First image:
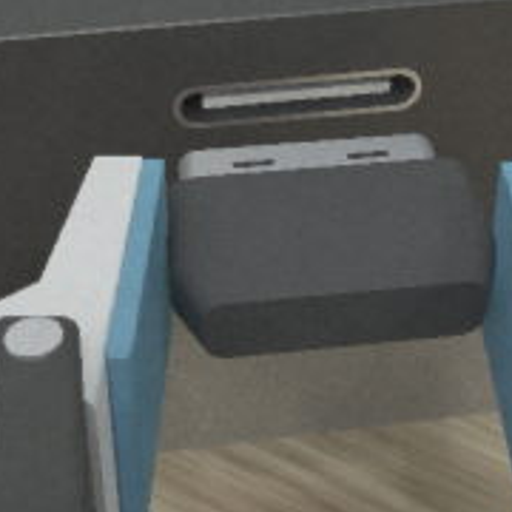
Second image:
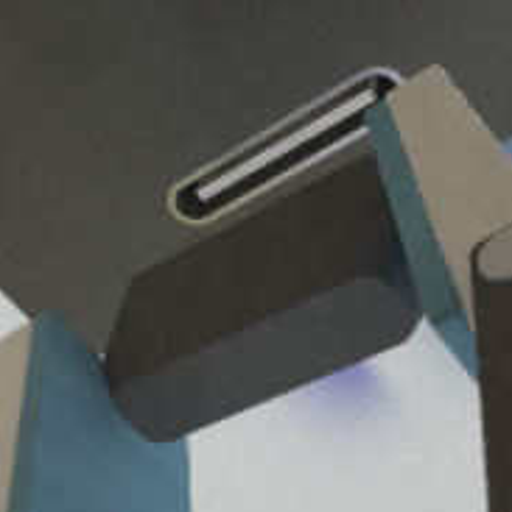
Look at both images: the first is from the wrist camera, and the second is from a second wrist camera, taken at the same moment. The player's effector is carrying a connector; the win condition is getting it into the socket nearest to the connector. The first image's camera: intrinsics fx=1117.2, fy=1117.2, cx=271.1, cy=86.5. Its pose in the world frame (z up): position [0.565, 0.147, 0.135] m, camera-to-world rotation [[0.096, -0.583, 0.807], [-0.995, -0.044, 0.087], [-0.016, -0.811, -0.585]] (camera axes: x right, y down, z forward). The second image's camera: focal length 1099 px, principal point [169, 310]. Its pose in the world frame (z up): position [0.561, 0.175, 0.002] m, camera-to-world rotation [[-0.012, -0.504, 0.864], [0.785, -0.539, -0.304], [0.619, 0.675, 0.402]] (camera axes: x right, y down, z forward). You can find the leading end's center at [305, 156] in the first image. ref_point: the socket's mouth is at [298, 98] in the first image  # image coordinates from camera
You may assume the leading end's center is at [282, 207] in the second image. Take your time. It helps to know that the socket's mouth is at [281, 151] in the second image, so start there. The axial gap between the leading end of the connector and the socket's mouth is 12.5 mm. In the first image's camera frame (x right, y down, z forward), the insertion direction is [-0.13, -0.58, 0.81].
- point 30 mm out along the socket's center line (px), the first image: [340, 260]
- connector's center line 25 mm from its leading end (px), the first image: [344, 310]
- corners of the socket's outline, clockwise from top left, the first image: [181, 93], [413, 72], [411, 103], [183, 124]
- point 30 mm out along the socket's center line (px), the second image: [254, 307]
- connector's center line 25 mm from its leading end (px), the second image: [256, 356]
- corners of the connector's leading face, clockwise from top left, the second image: [159, 250], [393, 125], [418, 160], [184, 279]
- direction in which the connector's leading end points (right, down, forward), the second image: [0.17, -0.61, 0.77]
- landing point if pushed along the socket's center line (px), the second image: [291, 150]
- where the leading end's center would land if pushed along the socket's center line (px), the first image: [290, 96]
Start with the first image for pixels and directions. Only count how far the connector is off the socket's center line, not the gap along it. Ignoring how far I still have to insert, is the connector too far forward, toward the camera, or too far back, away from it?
It's too far forward.
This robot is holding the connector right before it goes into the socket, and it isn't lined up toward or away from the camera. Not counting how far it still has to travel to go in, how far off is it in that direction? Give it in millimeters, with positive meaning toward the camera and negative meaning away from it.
+0.7 mm
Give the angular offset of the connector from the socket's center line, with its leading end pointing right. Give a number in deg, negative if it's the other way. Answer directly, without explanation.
0
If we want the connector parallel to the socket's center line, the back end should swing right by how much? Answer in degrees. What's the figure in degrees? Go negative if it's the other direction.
0
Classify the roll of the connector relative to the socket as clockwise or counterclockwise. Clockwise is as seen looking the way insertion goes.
clockwise
